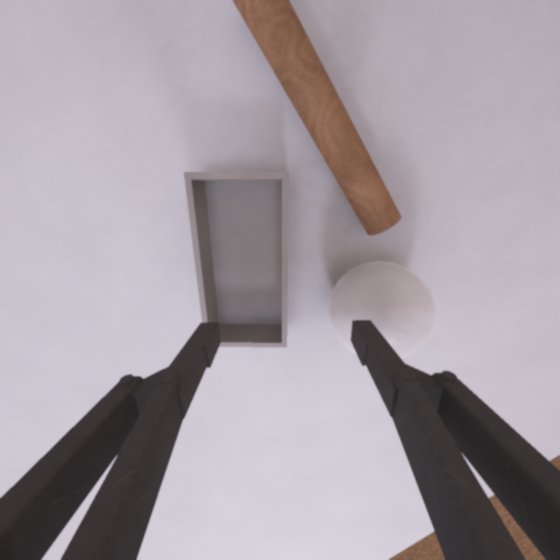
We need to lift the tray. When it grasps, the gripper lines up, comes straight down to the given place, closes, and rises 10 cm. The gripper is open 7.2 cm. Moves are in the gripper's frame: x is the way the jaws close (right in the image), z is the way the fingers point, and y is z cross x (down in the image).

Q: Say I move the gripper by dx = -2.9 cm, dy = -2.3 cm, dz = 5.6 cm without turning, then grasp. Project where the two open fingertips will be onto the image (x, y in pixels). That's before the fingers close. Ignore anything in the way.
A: (195, 264) and (293, 262)

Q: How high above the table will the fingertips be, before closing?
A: 1.5 cm

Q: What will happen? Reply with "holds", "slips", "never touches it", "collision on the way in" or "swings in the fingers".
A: holds

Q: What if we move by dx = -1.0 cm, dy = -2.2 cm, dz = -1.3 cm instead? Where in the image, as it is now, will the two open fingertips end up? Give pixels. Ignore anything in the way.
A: (186, 306) and (339, 304)

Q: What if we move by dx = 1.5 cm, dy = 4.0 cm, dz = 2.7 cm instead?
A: (256, 360) and (358, 359)
